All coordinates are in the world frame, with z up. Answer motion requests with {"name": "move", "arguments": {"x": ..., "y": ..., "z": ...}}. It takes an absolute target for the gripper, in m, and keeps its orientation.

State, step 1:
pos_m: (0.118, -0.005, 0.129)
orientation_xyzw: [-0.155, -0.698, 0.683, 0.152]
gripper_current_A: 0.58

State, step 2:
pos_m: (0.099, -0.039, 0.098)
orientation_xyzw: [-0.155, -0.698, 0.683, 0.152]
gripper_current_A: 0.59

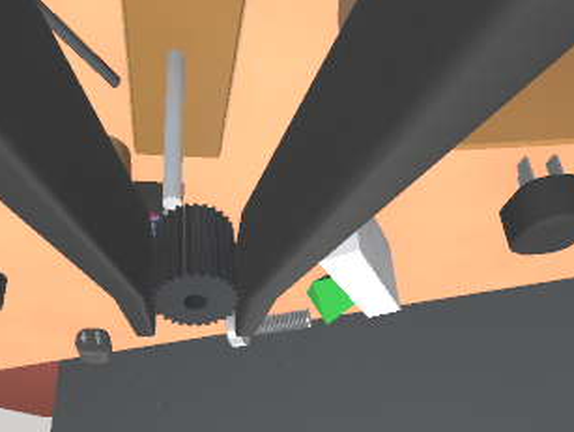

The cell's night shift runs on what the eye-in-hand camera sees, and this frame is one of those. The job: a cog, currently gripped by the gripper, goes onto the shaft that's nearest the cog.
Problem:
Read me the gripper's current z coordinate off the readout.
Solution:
0.098
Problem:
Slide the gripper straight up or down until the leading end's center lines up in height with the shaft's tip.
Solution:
{"name": "move", "arguments": {"x": 0.099, "y": -0.039, "z": 0.085}}
